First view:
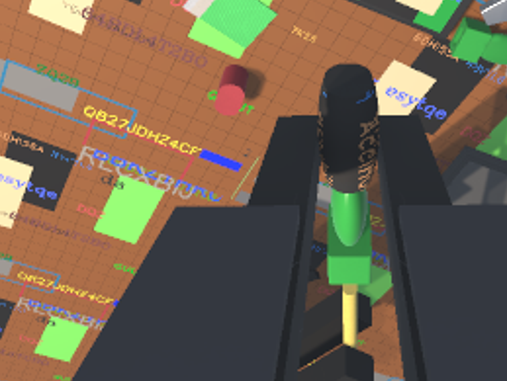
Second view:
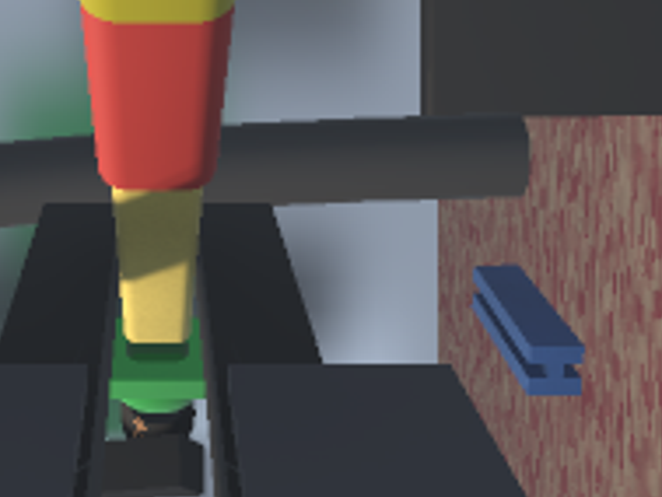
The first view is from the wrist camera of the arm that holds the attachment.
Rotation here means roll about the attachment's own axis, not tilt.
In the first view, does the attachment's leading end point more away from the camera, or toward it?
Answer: Away
